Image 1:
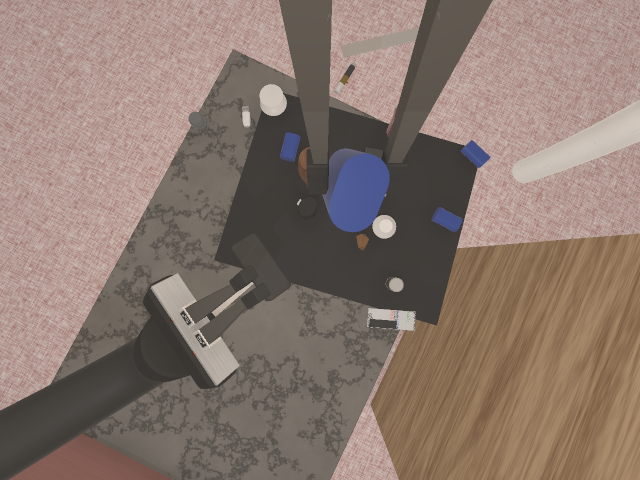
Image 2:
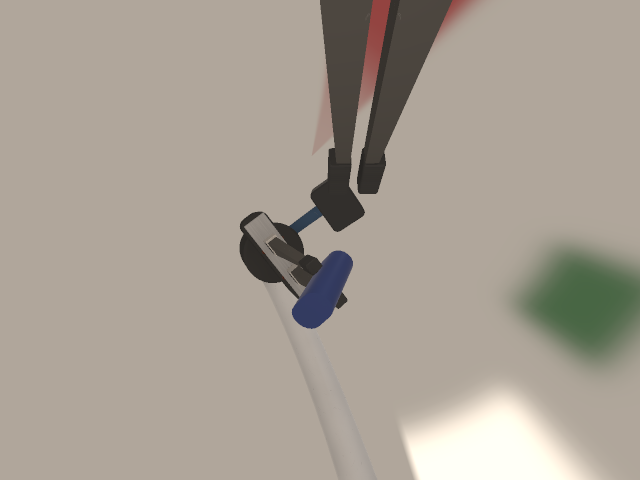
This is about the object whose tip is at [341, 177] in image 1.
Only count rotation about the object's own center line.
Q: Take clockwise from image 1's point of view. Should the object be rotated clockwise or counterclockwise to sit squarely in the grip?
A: counterclockwise
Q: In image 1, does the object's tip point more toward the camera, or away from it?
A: away
